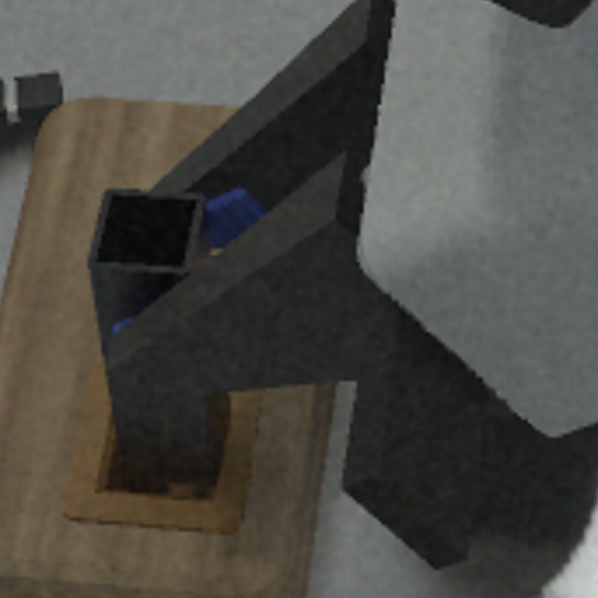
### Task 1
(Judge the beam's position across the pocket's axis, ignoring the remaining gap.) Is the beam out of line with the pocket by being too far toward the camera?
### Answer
Yes
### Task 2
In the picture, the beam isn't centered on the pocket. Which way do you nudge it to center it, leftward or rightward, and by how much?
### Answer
Leftward, 2.1 mm
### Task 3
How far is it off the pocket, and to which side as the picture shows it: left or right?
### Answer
2.1 mm to the right
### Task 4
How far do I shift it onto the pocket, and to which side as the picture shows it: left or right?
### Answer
2.1 mm to the left
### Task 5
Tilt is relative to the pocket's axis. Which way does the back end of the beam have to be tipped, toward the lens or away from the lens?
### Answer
Toward the lens
